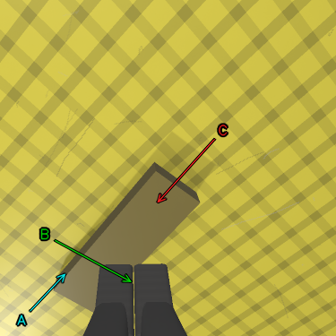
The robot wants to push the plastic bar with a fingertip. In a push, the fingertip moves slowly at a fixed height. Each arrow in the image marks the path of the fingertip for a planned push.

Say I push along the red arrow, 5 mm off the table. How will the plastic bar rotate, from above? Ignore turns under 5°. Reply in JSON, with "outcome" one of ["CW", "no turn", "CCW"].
{"outcome": "no turn"}
